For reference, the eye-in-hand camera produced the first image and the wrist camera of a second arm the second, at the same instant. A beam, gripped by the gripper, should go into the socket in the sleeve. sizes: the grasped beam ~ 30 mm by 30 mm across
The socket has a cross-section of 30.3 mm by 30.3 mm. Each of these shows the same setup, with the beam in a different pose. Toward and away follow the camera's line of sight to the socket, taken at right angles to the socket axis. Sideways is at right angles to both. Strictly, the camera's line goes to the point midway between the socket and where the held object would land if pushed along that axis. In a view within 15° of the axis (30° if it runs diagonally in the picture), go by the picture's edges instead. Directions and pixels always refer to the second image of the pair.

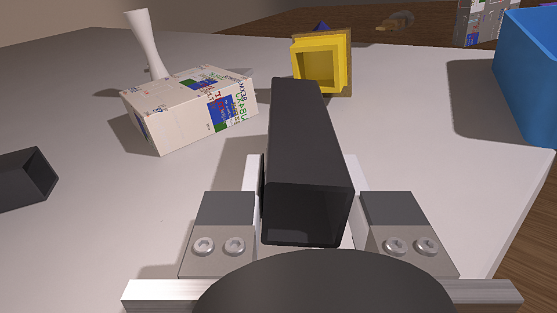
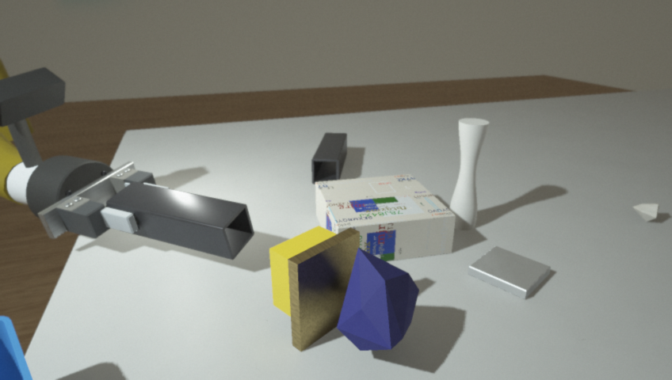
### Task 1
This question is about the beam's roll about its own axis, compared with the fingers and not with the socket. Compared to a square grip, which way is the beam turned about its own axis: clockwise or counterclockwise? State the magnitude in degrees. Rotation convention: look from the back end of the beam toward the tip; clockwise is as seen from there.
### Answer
clockwise, 5°
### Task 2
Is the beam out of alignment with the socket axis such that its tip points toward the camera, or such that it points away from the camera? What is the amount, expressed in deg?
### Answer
away, 15°
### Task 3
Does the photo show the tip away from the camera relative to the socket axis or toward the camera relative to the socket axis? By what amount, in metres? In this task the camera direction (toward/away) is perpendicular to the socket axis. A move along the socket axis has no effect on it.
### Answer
toward, 0.0001 m
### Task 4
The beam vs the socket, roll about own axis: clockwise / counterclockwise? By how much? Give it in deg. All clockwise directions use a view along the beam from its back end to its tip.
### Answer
clockwise, 14°
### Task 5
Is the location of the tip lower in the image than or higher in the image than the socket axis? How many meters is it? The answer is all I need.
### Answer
higher, 0.0001 m
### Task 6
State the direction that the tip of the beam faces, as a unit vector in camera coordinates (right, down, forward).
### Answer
[0.92, 0.15, -0.37]

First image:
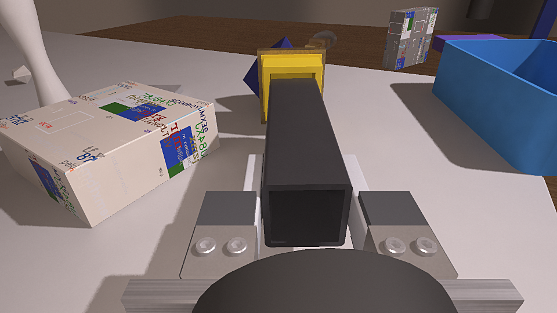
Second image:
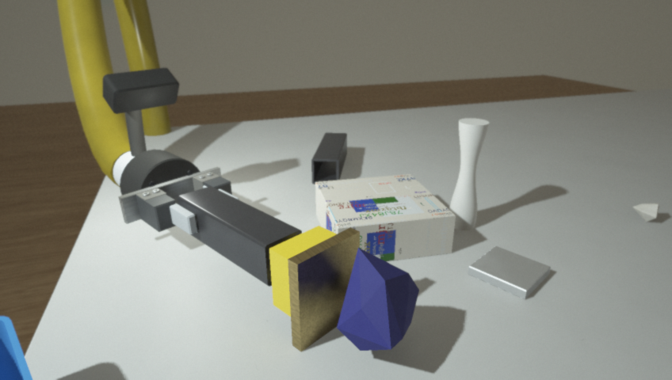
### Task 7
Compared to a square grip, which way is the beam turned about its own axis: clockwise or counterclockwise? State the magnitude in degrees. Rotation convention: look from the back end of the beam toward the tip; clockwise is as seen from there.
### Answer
counterclockwise, 1°
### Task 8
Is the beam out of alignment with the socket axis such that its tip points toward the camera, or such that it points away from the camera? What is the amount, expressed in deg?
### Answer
0°
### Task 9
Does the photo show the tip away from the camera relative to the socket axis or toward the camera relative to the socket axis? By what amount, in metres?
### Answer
away, 0.0001 m
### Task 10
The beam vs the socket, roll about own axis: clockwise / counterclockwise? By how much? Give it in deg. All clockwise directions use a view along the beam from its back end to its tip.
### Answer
0°
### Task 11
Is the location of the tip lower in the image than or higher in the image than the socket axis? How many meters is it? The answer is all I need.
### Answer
higher, 0.0001 m
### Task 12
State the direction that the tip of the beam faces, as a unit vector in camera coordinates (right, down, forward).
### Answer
[0.72, 0.26, -0.64]

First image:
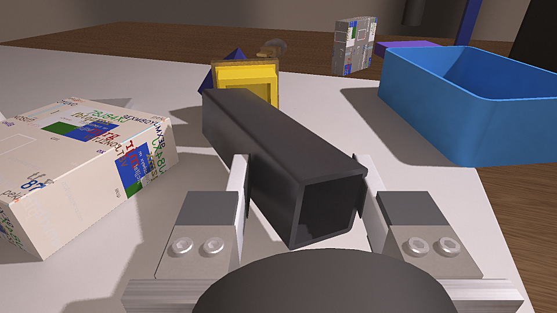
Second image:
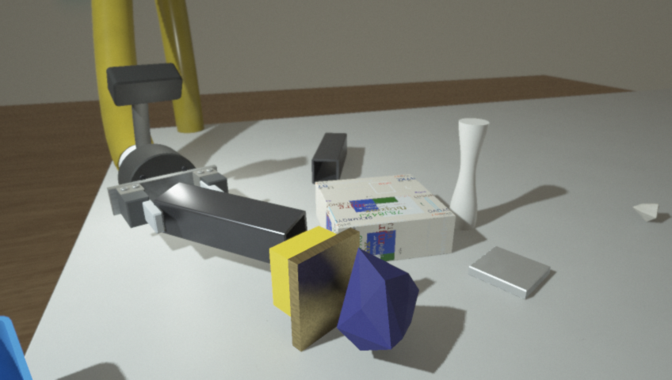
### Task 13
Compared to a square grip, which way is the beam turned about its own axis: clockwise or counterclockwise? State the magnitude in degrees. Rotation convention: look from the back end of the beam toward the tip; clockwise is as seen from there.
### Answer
clockwise, 7°
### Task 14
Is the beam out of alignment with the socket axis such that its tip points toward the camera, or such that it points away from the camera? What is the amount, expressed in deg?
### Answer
away, 16°
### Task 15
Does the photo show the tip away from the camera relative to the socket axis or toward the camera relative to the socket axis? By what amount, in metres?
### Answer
away, 0.0095 m
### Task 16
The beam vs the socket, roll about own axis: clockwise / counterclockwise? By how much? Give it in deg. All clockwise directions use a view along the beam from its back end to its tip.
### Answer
clockwise, 8°
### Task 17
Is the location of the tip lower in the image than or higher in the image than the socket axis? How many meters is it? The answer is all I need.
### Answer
higher, 0.0141 m
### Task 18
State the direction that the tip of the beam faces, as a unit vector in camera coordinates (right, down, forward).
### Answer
[0.91, 0.18, -0.37]

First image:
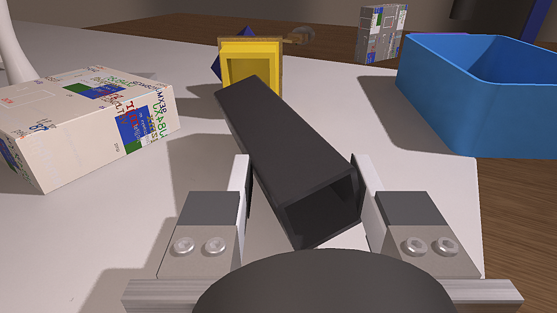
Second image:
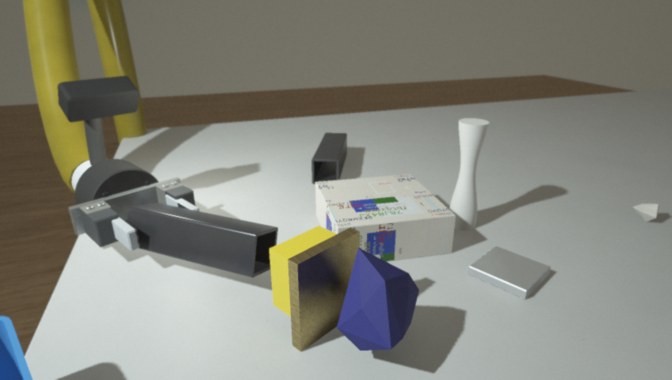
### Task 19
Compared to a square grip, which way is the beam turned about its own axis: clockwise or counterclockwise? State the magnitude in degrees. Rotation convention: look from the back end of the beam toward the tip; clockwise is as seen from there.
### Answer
counterclockwise, 17°
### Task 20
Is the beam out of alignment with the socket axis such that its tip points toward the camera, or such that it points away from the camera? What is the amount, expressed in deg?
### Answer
away, 15°
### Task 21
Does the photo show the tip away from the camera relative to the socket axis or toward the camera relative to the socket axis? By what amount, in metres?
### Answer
away, 0.0045 m
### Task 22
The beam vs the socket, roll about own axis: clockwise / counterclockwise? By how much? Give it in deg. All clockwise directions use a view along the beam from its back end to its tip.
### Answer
counterclockwise, 17°
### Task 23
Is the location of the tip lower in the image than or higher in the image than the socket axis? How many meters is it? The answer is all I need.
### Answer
lower, 0.0027 m
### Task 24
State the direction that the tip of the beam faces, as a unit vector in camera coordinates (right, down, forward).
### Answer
[0.92, 0.14, -0.35]

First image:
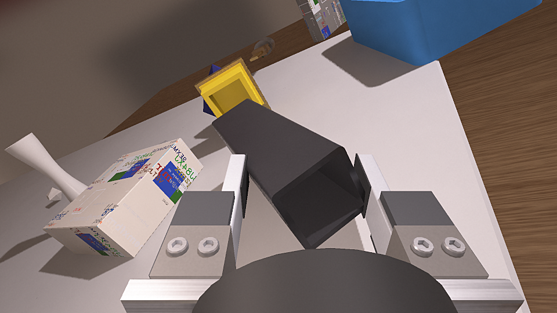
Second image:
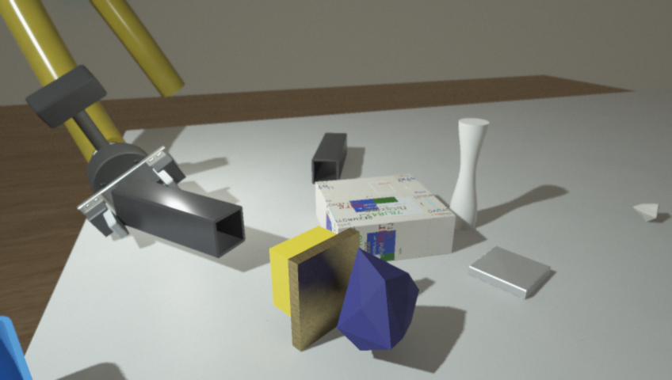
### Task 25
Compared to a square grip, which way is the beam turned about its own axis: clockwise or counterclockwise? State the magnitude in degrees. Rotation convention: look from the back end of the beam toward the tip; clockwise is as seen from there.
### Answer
counterclockwise, 30°
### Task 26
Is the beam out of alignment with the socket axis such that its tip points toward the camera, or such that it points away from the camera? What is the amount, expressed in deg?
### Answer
away, 10°
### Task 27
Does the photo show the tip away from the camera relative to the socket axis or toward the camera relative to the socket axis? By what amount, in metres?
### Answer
toward, 0.0029 m
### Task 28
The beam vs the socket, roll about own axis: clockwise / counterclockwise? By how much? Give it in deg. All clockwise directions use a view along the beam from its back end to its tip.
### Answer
0°
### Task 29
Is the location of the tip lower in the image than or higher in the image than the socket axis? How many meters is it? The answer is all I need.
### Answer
lower, 0.0030 m
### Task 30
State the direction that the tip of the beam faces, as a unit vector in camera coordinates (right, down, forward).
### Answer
[0.87, 0.19, -0.45]
